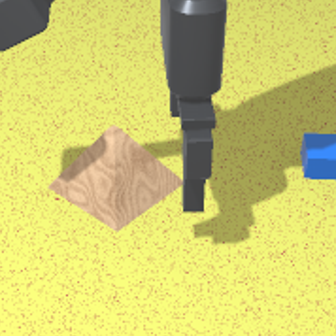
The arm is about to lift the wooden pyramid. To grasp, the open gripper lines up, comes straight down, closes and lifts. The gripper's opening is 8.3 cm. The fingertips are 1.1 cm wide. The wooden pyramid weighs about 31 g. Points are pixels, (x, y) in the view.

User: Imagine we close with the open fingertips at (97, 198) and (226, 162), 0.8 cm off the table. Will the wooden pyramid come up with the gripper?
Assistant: No.
